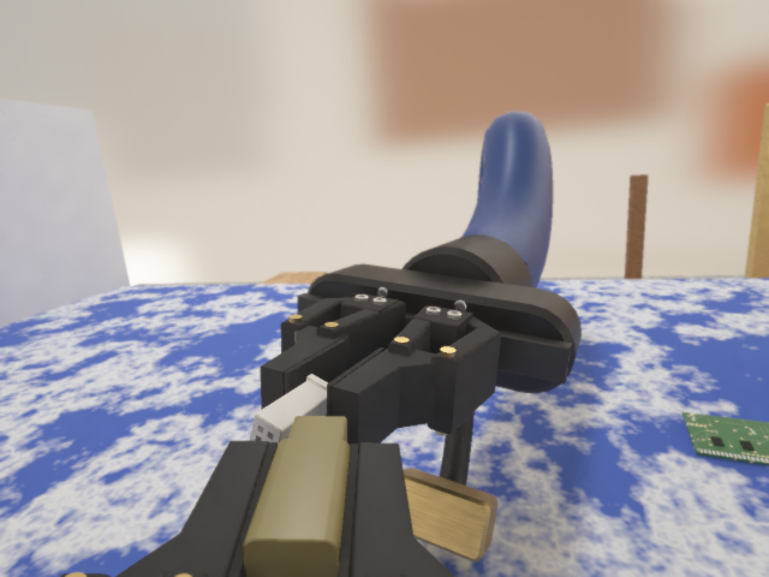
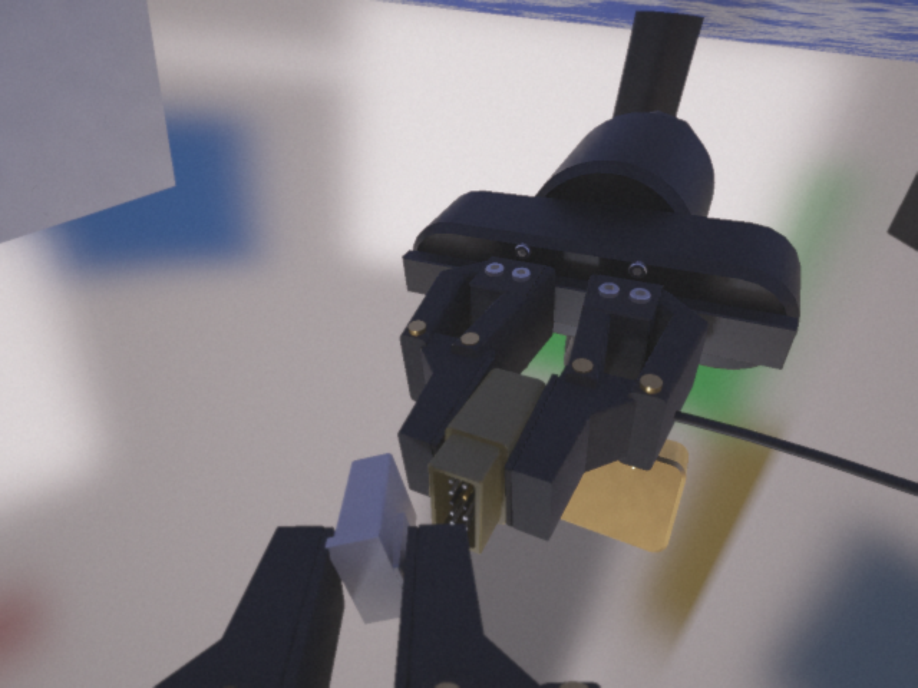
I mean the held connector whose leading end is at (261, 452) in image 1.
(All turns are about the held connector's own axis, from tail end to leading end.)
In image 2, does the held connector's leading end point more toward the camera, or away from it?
away

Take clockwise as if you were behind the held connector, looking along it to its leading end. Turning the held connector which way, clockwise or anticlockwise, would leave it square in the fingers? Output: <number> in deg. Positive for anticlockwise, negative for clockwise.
-15

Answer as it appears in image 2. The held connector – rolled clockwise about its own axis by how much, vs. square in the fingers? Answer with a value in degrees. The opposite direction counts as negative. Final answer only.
-15
